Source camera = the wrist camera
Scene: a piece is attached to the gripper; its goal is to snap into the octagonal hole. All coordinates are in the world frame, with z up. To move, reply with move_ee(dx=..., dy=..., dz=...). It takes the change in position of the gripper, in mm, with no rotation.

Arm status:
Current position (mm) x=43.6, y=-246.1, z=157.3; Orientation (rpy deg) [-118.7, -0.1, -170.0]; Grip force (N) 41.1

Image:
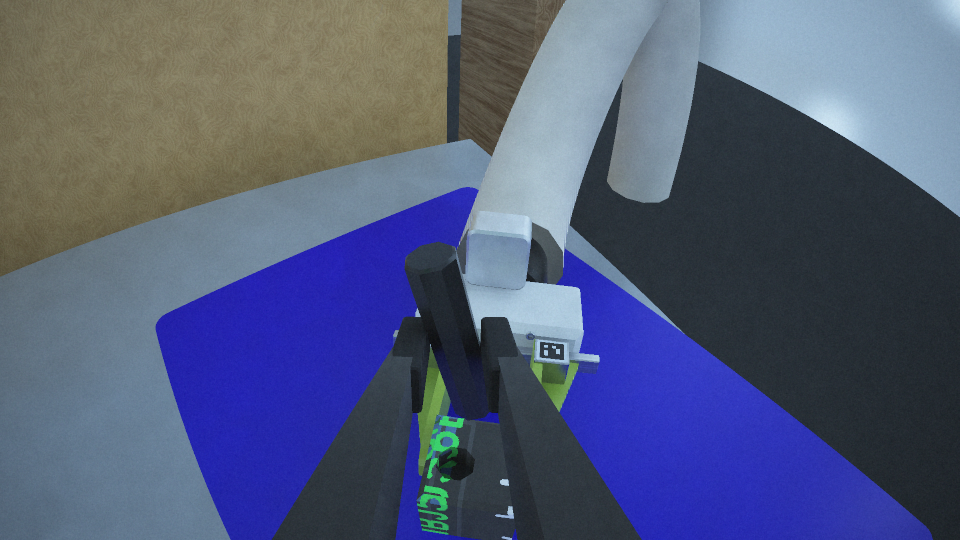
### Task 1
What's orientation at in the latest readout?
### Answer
[-118.7, -0.1, -170.0]
